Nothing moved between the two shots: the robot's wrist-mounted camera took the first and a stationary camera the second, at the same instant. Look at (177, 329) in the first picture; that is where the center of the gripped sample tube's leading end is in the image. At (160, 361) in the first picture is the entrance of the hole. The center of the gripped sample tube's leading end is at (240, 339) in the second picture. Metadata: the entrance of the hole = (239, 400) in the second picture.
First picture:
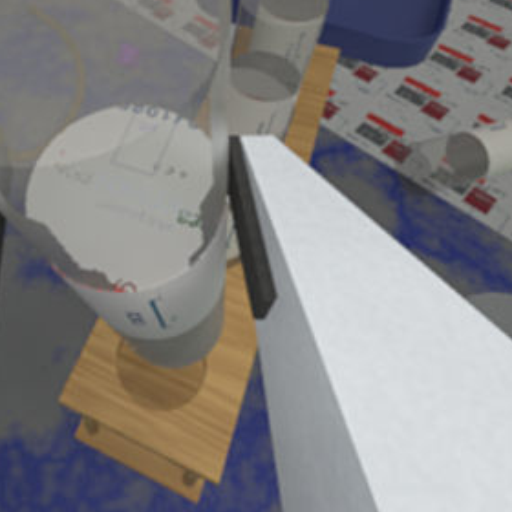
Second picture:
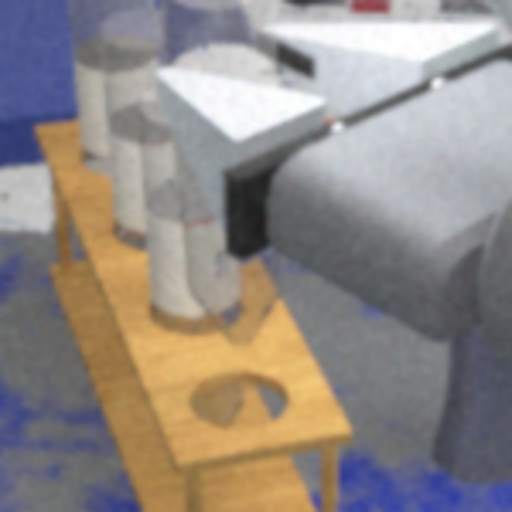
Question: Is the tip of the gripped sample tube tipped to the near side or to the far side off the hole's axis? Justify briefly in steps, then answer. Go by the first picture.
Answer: Tip at (177, 329)
50 mm back along its center line: (160, 285)
If it were straight, that would be at (193, 251)
The difference has a component of 38.2 px to the near side
At about 4.09 px/mm, that's 38.2 / 4.09 = 9.3 mm
Its upper end leans asin(9.3 / 50) = 11° that way, so its tip points to the far side
So: Far side

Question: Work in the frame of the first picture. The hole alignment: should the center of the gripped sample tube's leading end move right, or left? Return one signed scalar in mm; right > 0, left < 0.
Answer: -3.4

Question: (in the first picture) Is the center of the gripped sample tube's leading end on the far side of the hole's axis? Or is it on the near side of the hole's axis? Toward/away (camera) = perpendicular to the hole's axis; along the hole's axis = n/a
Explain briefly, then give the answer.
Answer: The first picture: tip at (177, 329), hole at (160, 361)
The second picture: tip at (240, 339), hole at (239, 400)
Let g be the gap along the axis, d the offset away from the first picture's camera, and s the offset to the right in the first picture
s ≈ 3.4 mm
In the first picture it looks 9.8 mm out along the axis: 0.29 g + 0.96 d - 0.03 s = 9.8
In the second picture it looks 18.0 mm out along the axis: 0.8 g + 0.54 d + 0.25 s = 18.0
Solving: g = 18.2 mm, d = 4.8 mm
So: Far side

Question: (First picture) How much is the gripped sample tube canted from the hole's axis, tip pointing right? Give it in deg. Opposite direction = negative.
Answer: 7
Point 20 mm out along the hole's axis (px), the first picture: (163, 340)
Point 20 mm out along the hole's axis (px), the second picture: (237, 345)
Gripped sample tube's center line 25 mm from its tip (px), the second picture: (236, 279)
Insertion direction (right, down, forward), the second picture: [-0.06, 0.79, 0.61]
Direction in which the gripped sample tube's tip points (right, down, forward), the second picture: [-0.06, 0.64, 0.76]
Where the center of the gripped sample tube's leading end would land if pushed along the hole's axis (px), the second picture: (242, 388)
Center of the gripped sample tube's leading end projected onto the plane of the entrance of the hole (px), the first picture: (173, 348)

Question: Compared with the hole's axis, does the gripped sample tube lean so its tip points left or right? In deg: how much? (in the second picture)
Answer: 1° right

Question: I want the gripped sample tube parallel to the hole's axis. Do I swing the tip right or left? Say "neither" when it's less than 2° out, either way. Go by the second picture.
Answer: neither

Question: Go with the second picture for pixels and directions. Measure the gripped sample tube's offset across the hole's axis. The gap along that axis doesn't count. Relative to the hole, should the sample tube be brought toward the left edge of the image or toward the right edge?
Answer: It should be brought toward the left edge.

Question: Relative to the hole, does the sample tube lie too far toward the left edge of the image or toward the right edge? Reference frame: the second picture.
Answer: It lies too far toward the right edge.
